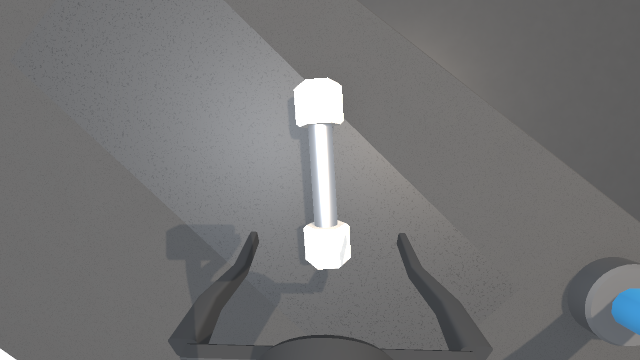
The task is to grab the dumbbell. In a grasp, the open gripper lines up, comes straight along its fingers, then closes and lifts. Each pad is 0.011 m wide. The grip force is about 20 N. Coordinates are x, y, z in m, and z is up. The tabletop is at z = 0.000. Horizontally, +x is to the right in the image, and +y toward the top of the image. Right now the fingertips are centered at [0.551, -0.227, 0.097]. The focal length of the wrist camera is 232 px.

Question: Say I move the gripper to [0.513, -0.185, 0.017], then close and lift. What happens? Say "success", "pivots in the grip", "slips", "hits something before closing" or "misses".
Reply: success
